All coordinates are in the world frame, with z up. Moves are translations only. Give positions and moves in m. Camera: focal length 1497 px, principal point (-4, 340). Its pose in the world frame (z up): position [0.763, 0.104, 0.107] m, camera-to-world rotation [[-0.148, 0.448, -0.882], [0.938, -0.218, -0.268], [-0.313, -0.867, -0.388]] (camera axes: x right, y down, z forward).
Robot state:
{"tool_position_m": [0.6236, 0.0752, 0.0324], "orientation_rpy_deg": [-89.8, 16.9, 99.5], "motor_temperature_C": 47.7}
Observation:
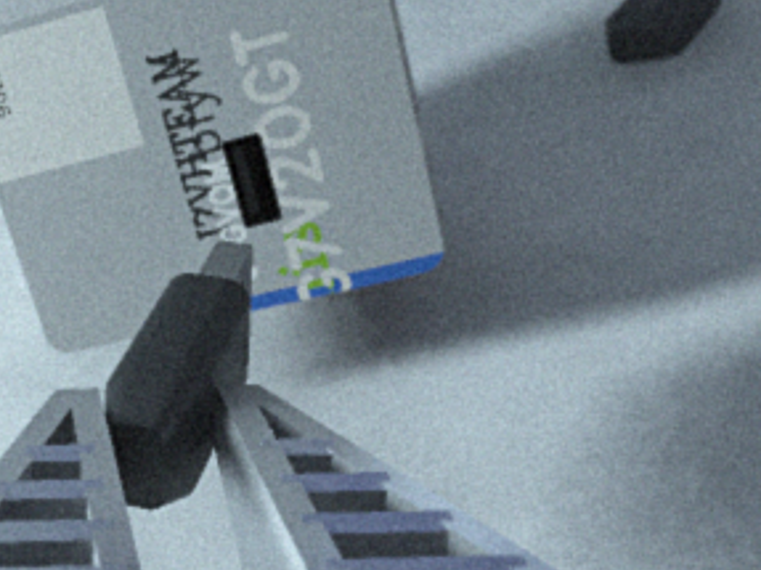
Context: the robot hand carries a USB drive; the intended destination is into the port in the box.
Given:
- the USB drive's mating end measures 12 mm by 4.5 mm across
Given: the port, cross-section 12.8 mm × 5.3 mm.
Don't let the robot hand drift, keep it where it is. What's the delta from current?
[0.0000, 0.0000, 0.0000]
